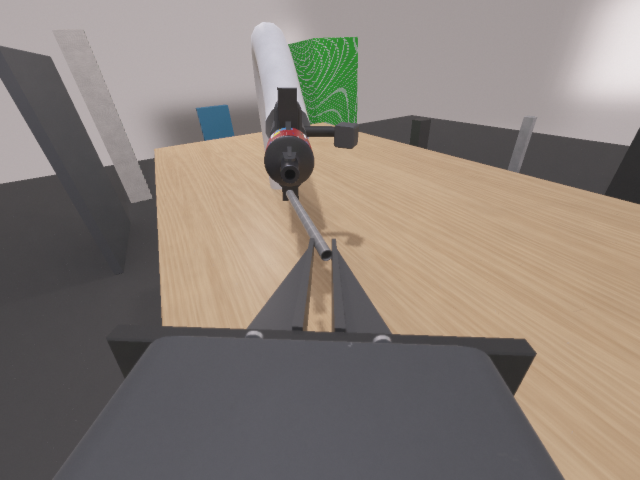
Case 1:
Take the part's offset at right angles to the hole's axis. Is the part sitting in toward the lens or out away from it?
out
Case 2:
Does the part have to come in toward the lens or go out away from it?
in
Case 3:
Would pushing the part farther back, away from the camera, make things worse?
Yes
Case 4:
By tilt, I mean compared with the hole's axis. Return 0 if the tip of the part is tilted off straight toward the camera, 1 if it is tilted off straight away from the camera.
1
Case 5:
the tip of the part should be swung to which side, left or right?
right
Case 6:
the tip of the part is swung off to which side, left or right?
left
